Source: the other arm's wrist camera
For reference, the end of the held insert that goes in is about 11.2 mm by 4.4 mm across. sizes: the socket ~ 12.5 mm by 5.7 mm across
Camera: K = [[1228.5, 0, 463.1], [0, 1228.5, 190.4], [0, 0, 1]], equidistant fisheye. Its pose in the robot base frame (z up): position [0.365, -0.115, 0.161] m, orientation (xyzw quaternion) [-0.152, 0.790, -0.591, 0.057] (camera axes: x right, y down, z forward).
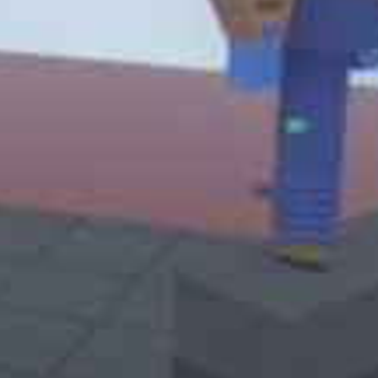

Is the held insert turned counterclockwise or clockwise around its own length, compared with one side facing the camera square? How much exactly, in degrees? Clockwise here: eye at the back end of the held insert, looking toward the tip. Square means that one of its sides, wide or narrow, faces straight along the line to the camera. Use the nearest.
Unclear from this view: probably between 40.0 deg clockwise and 8.0 deg clockwise. A closer look or another angle would help.

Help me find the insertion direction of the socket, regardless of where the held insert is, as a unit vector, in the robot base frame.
[0.00, 0.00, -1.00]

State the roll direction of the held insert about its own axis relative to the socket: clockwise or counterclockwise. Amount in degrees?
Unclear from this view: probably between 1.0 deg clockwise and 31.0 deg counterclockwise. A closer look or another angle would help.

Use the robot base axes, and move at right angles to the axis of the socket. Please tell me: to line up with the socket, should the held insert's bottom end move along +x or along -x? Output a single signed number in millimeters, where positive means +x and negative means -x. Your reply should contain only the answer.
-0.1

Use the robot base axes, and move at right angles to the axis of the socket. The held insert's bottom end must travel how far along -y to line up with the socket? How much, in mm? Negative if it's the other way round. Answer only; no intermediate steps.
-0.1

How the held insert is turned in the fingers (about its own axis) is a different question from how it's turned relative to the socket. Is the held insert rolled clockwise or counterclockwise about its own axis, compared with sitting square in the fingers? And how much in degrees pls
Can't tell exactly from this view: probably between 1.0 deg counterclockwise and 34.0 deg counterclockwise. A closer look or another angle would help.

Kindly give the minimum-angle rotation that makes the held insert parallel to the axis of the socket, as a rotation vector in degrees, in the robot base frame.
[-5, -2, 0]

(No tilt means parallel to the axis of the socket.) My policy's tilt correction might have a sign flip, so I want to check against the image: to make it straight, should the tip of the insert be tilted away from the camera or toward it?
The tip should be tilted away from the camera.

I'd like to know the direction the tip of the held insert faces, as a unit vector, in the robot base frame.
[-0.03, 0.08, -1.00]

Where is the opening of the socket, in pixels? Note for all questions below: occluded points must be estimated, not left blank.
(303, 262)

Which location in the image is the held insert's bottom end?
(302, 256)

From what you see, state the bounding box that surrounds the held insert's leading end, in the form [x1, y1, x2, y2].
[276, 250, 329, 262]

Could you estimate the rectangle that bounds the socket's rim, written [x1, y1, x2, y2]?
[273, 251, 333, 274]

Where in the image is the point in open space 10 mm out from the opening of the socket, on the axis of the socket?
(305, 219)

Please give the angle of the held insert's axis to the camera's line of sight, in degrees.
74.2

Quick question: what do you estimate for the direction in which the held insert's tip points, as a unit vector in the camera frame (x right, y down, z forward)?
[-0.09, 0.97, 0.21]

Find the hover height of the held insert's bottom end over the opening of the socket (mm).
1.4

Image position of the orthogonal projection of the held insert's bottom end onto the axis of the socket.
(303, 256)

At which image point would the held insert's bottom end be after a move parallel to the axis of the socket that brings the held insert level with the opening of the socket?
(302, 262)

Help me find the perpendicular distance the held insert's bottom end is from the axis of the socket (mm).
0.2
